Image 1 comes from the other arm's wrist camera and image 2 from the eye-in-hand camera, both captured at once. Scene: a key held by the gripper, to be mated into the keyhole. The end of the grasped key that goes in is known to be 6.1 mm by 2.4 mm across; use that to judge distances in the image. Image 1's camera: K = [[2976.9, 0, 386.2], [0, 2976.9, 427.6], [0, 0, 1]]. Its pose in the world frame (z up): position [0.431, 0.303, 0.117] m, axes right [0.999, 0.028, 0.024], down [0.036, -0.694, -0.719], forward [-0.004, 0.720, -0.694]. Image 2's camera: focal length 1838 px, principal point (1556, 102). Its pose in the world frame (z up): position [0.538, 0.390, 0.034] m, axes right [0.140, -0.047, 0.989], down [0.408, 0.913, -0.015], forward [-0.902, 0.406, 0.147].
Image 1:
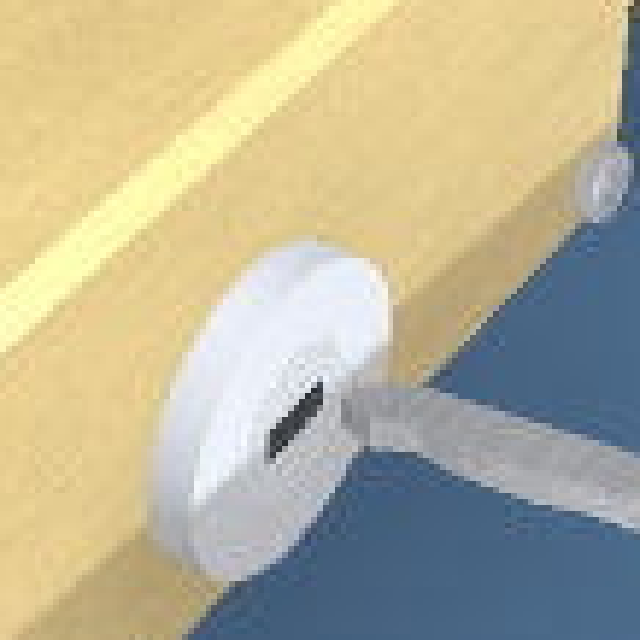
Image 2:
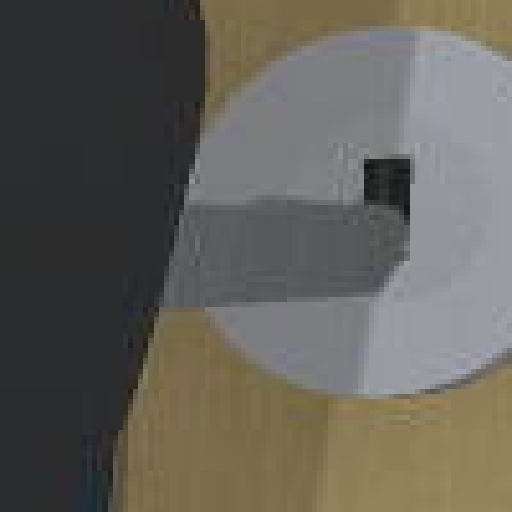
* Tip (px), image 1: (347, 404)
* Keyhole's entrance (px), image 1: (294, 421)
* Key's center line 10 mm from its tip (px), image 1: (478, 447)
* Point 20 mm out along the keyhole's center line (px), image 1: (548, 543)
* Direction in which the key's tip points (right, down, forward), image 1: [-0.87, -0.28, 0.41]
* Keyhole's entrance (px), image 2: (385, 209)
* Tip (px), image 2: (386, 240)
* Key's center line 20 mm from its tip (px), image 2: (243, 241)
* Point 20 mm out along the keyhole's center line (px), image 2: (204, 180)
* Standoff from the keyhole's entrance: 2.9 mm
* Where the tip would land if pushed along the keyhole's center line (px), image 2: (407, 242)
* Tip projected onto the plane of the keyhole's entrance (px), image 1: (312, 388)

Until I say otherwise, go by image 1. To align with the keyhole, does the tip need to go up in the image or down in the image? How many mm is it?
2.6 mm down

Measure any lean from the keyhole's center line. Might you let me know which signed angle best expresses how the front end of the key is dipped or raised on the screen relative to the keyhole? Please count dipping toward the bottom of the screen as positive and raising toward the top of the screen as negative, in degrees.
+7°

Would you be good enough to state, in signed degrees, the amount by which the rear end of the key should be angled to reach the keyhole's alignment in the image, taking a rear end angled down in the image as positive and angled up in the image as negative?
+7°

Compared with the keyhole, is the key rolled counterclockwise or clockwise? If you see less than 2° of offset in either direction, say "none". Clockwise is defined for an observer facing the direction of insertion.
Clockwise

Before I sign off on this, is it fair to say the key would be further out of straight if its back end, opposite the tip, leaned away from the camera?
No

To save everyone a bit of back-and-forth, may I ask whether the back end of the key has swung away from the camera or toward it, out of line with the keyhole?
Toward
